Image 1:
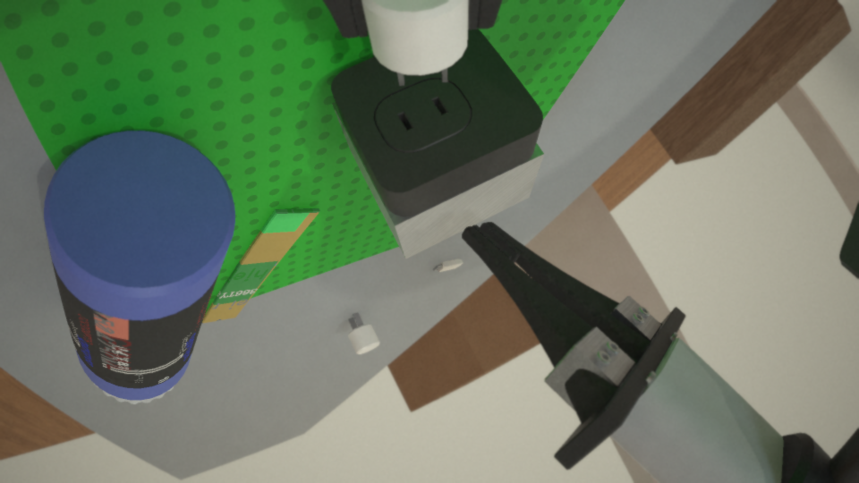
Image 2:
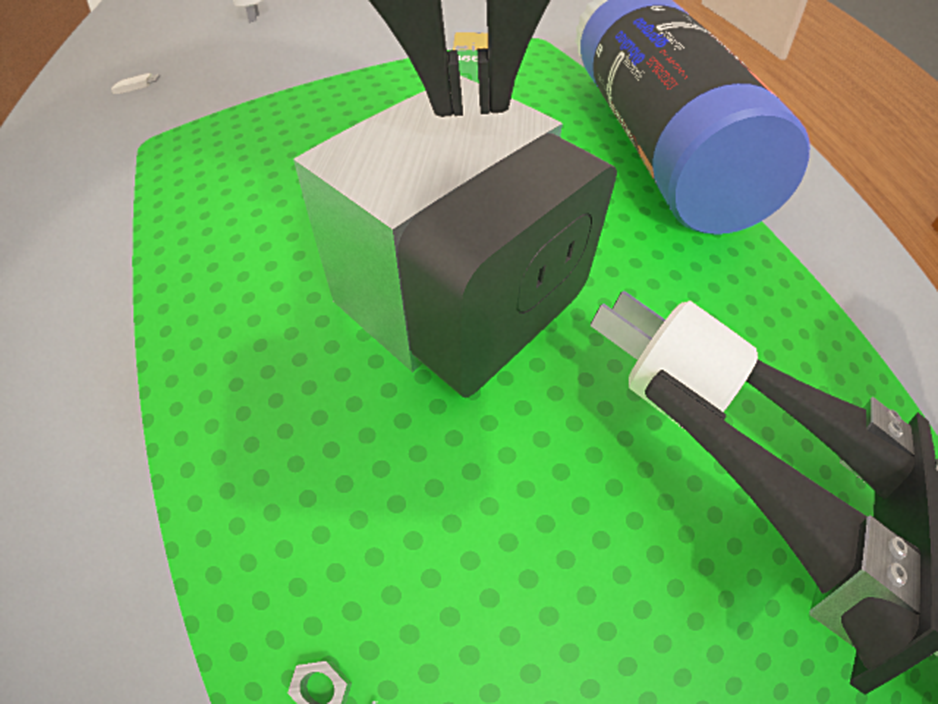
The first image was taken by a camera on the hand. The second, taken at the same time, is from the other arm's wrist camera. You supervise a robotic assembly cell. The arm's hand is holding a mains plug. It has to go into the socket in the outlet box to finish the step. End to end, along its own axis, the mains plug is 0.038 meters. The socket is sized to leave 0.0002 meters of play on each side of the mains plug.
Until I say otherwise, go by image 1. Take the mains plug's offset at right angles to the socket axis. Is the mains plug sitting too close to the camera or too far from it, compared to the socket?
Too far

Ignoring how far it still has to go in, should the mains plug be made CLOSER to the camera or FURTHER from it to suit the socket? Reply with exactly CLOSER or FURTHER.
CLOSER

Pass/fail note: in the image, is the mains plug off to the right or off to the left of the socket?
Off to the right

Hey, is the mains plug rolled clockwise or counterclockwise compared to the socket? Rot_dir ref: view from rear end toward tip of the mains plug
clockwise

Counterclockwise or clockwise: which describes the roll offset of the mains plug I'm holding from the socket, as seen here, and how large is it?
Clockwise, 23°.

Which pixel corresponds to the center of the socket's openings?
(422, 113)

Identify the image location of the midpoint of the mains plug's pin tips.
(423, 76)

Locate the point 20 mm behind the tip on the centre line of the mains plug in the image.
(418, 30)

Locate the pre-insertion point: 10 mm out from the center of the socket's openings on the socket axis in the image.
(420, 95)

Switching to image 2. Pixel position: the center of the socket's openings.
(556, 263)

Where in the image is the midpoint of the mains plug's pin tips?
(606, 306)

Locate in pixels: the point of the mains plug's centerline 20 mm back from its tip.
(671, 352)

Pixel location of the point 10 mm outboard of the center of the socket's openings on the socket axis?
(586, 284)

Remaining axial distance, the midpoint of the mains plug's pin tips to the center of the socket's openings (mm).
17.8 mm

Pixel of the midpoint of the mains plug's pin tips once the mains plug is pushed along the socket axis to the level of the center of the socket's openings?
(551, 268)

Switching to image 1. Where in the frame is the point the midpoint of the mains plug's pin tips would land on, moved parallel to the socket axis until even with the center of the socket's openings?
(426, 109)
